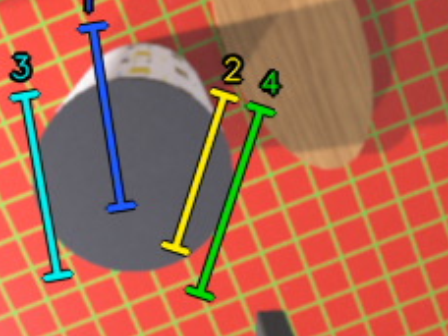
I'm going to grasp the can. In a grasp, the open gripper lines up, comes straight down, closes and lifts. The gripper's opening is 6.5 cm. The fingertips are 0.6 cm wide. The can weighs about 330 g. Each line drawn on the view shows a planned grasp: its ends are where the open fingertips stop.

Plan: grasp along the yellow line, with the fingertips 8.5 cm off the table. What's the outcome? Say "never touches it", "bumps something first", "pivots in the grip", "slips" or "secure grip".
slips
